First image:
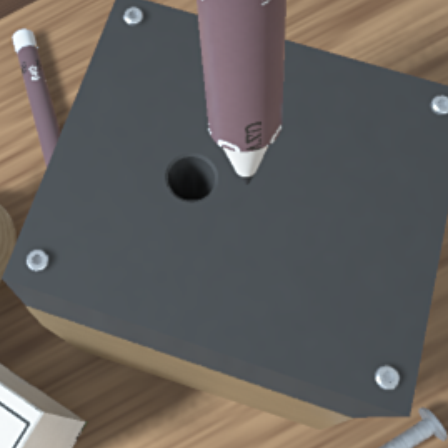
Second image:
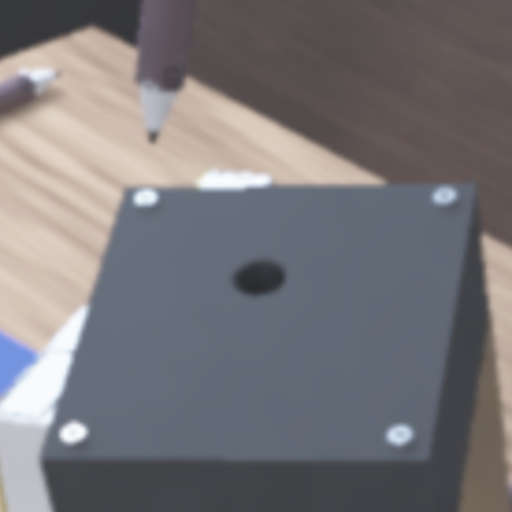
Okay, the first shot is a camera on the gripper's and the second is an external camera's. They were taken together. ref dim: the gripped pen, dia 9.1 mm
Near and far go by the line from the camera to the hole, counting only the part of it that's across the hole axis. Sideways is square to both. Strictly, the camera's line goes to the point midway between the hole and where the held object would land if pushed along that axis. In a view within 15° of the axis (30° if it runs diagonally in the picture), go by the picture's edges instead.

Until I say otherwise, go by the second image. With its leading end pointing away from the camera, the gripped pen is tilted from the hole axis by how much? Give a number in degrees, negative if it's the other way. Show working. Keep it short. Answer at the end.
If it were straight, the gripped pen would be seen about 55° from end-on
It's seen about 66° from end-on
Its rear end leans 66 - 55 = 11° away from the camera, so its leading end points toward the camera
Answer: -11
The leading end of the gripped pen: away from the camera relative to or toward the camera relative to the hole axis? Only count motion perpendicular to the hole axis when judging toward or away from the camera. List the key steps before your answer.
The second image: leading end at (151, 143), hole at (260, 277)
The first image: leading end at (246, 182), hole at (191, 177)
Let g be the gap along the axis, d the offset away from the second image's camera, and s the offset to the right in the second image
s ≈ -15.0 mm
In the second image it looks 27.0 mm out along the axis: 0.79 g + 0.62 d + 0.01 s = 27.0
In the first image it looks 7.7 mm across the axis (right is positive): -0.97 d - 0.23 s = 7.7
Solving: g = 37.8 mm, d = -4.4 mm
Answer: toward
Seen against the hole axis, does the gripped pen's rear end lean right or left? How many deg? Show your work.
Leading end at (151, 143)
20 mm back along its center line: (165, 40)
If it were straight, that would be at (133, 51)
The difference has a component of 32.9 px right
At about 5.73 px/mm, that's 32.9 / 5.73 = 5.7 mm
Its rear end leans asin(5.7 / 20) = 17° that way, so its leading end points left
Answer: right, 17 degrees
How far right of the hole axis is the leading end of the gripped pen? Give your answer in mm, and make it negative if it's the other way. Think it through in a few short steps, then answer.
Leading end at (151, 143), hole at (260, 277)
Gap along the axis ≈ 37.8 mm
Pushed straight in, it lands at (184, 305)
Its miss has a component of 80.0 px left
Scale that way ≈ 5.34 px/mm
Offset = 80.0 / 5.34 = 15.0 mm
Answer: -15.0
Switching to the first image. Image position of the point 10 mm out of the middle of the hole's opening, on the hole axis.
(196, 158)
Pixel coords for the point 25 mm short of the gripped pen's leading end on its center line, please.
(242, 45)
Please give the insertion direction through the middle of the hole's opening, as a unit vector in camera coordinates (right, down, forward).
[0.00, 0.32, 0.95]
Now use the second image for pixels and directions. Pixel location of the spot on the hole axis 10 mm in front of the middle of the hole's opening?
(252, 235)
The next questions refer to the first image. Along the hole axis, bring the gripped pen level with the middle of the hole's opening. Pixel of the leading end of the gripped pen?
(213, 249)
